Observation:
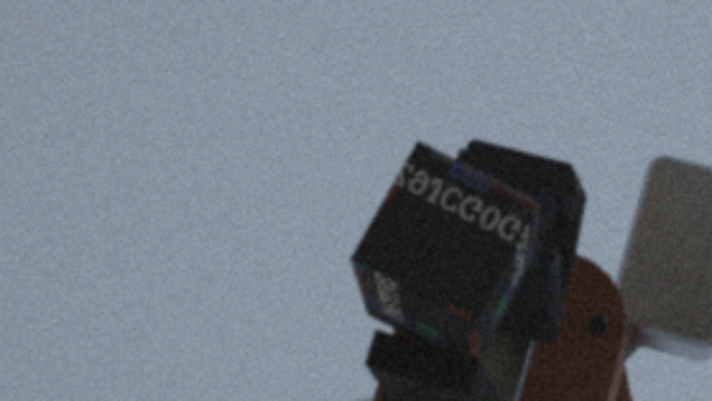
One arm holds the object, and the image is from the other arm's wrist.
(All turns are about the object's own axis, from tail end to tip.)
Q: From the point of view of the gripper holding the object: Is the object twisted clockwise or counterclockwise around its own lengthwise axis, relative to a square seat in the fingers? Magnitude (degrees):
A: counterclockwise, 11 degrees
